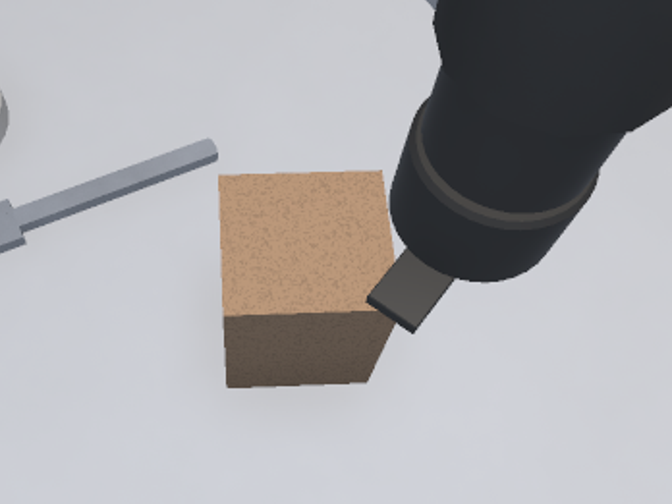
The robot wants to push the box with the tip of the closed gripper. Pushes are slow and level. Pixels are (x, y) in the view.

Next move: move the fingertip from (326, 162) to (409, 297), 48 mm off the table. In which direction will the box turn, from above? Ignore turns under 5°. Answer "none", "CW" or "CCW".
CW
